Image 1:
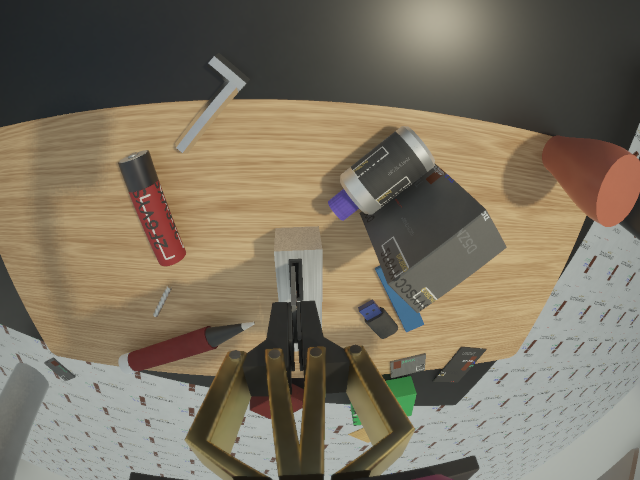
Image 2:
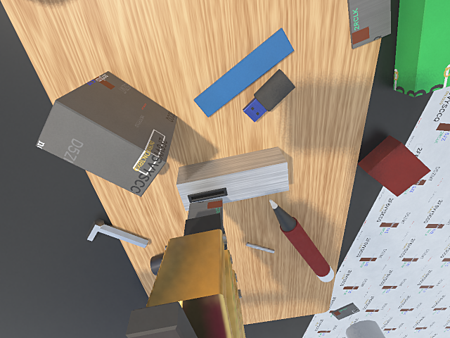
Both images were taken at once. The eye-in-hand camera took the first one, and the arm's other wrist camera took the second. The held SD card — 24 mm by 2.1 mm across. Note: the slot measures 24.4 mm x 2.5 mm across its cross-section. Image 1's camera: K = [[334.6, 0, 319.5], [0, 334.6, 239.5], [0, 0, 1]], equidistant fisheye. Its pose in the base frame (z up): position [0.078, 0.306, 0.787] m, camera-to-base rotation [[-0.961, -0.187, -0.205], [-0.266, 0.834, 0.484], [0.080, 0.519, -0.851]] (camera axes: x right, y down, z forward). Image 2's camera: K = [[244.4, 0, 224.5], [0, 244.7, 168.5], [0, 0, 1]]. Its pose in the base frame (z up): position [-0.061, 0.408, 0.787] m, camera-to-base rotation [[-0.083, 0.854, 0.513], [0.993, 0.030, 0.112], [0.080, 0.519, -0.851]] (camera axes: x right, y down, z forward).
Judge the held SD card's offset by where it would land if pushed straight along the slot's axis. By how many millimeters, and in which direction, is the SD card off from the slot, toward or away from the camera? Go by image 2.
1.6 mm away from the camera
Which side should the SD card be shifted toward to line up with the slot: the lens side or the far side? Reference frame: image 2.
the lens side
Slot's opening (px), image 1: [296, 281]
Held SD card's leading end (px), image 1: [293, 284]
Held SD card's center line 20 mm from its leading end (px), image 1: [294, 308]
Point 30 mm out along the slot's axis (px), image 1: [297, 320]
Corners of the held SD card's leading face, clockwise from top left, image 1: [290, 266], [294, 265], [296, 302], [293, 302]
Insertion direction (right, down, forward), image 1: [-0.08, -0.52, 0.85]
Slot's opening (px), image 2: [207, 195]
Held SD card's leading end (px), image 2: [206, 201]
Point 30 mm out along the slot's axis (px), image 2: [208, 225]
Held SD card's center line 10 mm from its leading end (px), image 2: [205, 210]
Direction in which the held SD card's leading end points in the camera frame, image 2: [-0.02, -0.53, 0.85]
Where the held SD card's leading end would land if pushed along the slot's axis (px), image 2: [206, 197]
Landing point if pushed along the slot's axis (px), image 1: [293, 279]
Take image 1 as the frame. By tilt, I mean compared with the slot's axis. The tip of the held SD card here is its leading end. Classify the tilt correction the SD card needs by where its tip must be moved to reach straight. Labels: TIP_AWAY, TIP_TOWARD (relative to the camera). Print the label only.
TIP_TOWARD
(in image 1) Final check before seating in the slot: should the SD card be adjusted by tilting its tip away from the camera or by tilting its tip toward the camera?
It should be adjusted by tilting its tip 3° toward the camera.
